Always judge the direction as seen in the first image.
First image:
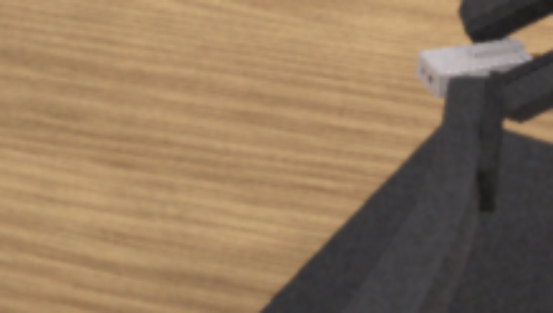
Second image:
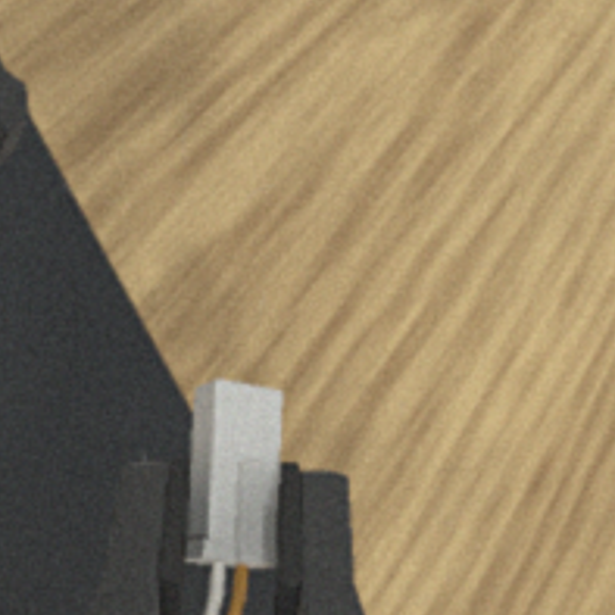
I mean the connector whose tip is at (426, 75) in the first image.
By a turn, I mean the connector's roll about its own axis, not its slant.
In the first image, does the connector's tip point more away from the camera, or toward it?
Toward
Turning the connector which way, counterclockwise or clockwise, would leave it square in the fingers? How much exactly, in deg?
Clockwise, 30 deg
